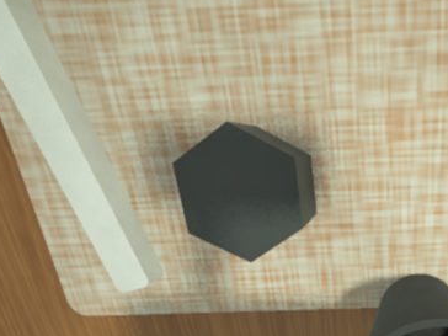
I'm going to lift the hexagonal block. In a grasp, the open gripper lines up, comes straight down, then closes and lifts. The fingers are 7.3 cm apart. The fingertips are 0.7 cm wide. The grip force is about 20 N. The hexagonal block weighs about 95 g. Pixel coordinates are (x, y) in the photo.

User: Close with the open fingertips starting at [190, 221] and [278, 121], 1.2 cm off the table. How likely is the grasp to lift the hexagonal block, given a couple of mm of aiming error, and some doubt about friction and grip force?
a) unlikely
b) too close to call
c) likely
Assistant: b
